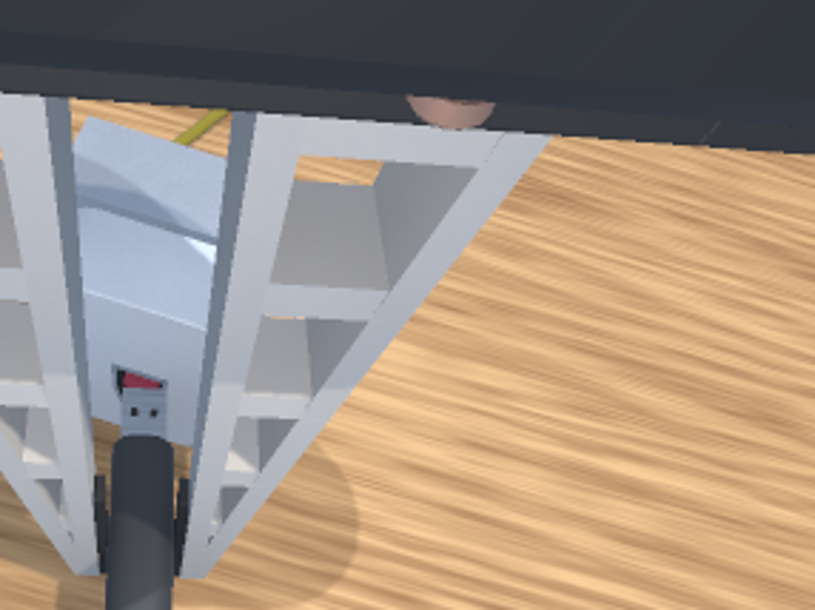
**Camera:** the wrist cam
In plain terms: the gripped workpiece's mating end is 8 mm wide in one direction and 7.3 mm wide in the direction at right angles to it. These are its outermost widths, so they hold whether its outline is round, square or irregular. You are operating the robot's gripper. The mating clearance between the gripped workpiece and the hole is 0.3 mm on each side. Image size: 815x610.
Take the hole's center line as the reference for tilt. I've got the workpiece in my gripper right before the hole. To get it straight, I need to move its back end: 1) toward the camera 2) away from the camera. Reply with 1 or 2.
2
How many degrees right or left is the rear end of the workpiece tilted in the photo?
16° right.
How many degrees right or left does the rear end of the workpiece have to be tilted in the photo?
16° left.
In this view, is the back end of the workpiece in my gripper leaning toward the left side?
No
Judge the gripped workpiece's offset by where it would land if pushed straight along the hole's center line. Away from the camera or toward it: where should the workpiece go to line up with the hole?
Away from it
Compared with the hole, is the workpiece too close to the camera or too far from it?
Too close
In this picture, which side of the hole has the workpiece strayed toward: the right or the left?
It has strayed toward the right.
